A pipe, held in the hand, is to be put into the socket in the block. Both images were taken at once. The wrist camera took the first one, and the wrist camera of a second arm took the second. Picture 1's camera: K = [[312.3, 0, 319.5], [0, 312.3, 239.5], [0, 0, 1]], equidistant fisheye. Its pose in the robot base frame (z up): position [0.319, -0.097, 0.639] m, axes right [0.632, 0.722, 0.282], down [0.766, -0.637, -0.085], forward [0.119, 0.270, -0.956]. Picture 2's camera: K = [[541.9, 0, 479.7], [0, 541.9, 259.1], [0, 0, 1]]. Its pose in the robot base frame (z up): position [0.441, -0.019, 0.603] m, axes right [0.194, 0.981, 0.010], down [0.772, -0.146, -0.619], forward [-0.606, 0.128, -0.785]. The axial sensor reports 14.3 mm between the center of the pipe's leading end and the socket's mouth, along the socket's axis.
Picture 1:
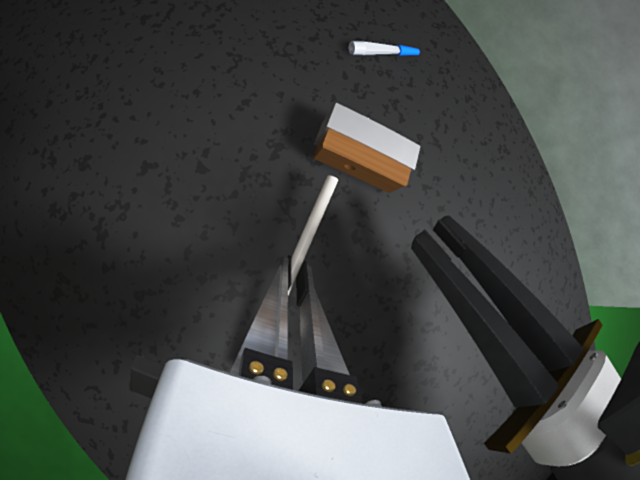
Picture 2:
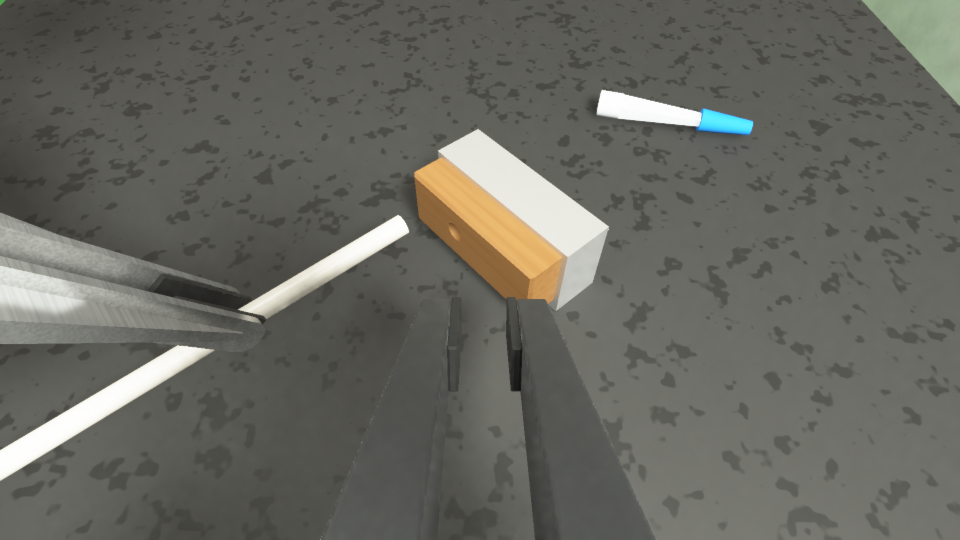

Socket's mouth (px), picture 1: (349, 167)
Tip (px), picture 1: (332, 178)
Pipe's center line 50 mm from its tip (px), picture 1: (299, 255)
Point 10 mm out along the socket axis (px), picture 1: (345, 181)
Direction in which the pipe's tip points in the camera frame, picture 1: [0.39, -0.91, 0.11]
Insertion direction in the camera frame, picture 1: [0.31, -0.93, 0.18]
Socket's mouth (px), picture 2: (455, 232)
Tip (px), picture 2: (402, 224)
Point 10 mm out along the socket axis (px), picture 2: (432, 246)
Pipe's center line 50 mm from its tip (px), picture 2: (264, 306)
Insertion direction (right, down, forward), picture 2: [0.76, -0.51, 0.41]
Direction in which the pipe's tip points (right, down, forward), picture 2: [0.79, -0.52, 0.31]
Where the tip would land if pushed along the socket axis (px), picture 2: (436, 204)
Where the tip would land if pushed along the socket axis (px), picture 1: (339, 157)

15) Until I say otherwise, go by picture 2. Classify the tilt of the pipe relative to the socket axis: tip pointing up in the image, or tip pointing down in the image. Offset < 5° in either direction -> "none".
none

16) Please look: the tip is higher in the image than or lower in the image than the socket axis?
Higher

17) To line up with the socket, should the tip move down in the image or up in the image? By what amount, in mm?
Down, 11.4 mm

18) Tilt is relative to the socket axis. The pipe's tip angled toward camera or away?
toward

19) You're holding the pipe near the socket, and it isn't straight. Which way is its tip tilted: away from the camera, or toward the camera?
toward
